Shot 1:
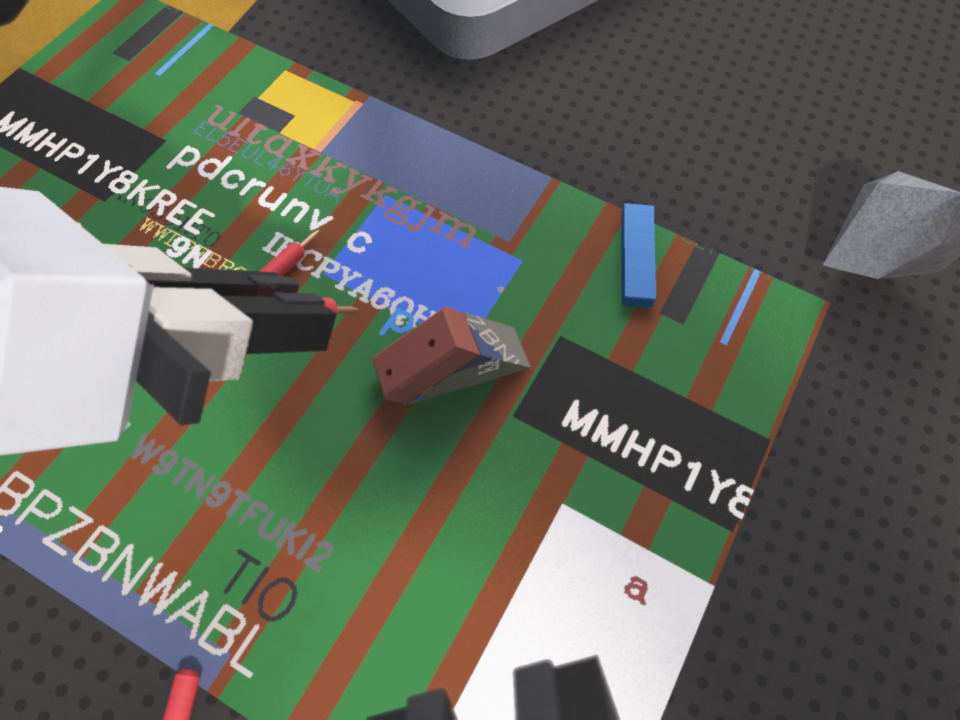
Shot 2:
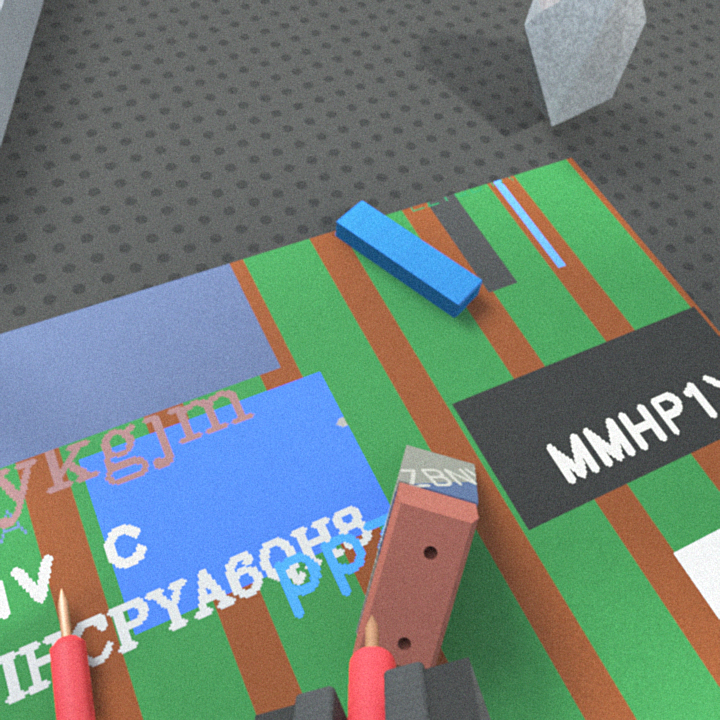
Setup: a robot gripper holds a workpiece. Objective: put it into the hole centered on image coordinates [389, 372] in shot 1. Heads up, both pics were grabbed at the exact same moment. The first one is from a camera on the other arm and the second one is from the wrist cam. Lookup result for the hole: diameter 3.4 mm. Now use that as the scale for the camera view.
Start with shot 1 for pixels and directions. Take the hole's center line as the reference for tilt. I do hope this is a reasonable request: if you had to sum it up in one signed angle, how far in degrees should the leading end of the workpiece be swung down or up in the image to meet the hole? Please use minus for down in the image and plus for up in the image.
-15°

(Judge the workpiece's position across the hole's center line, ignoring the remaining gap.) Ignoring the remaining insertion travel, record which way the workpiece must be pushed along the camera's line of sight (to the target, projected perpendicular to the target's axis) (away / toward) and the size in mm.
Away, 5.4 mm

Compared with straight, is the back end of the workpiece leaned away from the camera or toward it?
Away from the camera

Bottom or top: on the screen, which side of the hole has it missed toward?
top
